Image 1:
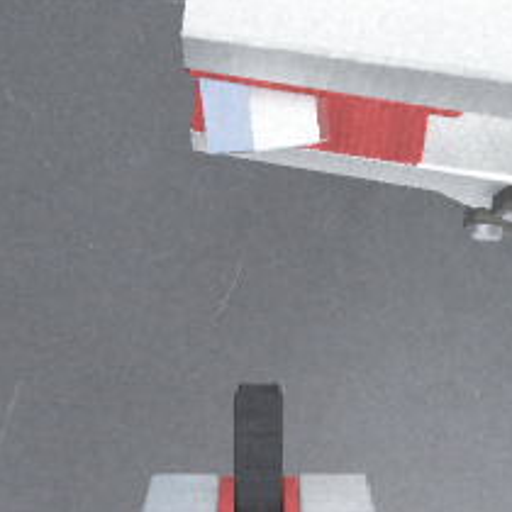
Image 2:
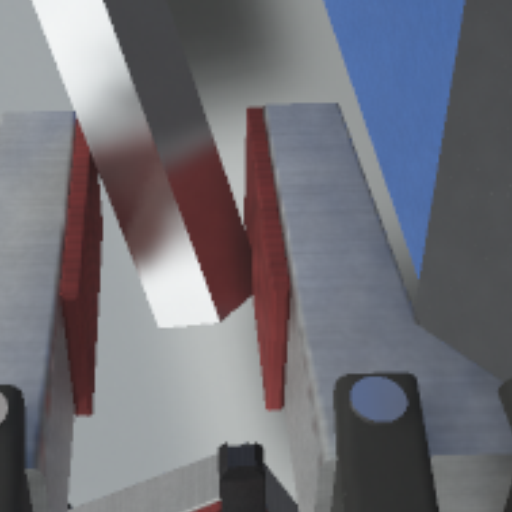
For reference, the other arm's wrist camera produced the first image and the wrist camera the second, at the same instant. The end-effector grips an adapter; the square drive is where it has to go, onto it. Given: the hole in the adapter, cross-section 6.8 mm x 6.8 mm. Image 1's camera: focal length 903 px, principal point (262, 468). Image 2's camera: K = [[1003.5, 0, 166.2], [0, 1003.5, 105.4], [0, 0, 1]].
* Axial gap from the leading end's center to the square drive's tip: 29.3 mm
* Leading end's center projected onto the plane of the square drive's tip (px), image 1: (270, 385)
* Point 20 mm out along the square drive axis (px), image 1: (258, 228)
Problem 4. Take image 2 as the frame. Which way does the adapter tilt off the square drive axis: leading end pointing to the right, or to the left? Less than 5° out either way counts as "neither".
Right
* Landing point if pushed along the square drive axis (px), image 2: (215, 465)
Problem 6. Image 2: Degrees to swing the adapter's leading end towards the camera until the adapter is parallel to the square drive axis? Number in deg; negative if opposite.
-7
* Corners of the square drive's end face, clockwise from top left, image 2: (222, 441), (259, 441), (260, 470), (222, 470)
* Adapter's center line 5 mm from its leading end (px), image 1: (266, 104)
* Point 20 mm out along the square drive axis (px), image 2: (235, 343)
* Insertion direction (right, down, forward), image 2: [0.07, 0.89, 0.46]
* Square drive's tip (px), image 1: (258, 384)
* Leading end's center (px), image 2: (205, 294)
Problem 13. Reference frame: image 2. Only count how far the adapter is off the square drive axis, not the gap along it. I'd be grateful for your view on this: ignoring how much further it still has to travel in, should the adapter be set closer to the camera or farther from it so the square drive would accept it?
farther
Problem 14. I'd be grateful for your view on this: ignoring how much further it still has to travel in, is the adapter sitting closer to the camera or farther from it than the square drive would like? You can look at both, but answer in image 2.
closer
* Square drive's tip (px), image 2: (241, 455)
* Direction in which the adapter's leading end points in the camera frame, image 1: [0.12, 0.92, 0.37]
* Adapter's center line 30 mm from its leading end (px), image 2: (125, 76)
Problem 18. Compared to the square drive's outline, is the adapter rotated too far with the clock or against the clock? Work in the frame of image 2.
against
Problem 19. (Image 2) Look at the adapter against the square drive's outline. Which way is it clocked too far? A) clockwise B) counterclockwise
B
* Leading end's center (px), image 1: (270, 147)
